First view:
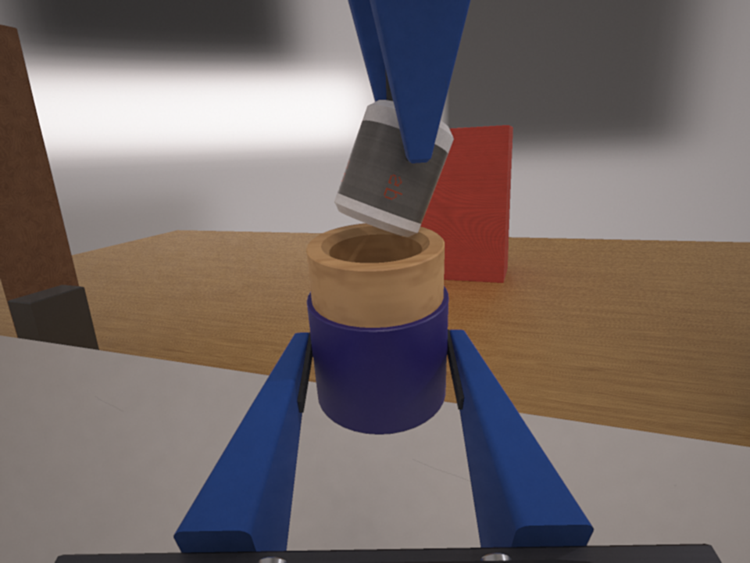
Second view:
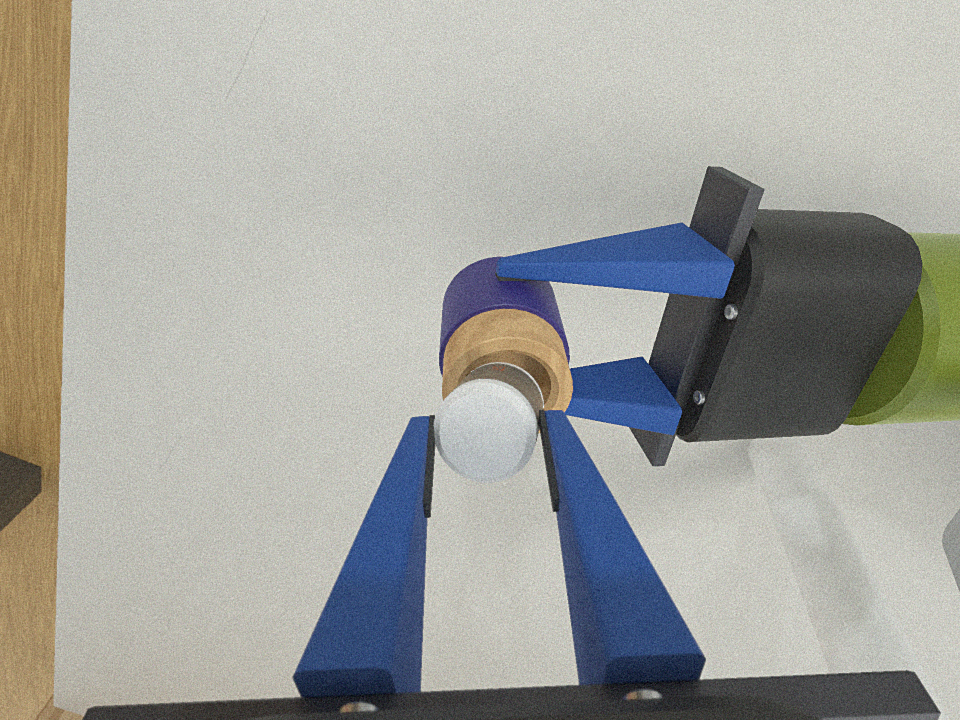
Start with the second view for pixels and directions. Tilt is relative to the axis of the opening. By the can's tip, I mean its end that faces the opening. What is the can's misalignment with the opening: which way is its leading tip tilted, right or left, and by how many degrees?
Right, 9 degrees
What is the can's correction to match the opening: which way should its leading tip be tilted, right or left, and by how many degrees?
Left, 9 degrees
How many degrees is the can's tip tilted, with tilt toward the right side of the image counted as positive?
9°
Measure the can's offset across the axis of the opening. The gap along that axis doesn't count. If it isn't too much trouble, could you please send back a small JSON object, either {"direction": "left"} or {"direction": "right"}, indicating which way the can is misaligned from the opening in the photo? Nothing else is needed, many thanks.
{"direction": "left"}
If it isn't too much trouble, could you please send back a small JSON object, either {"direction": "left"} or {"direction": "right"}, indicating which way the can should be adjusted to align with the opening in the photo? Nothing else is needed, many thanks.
{"direction": "right"}
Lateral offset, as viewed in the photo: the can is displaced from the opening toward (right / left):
Left
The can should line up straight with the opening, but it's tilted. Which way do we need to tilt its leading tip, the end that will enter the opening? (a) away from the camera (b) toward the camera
b
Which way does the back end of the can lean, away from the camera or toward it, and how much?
Toward the camera, 25 degrees.
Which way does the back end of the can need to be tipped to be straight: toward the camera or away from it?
The back end needs to be tipped away from the camera.
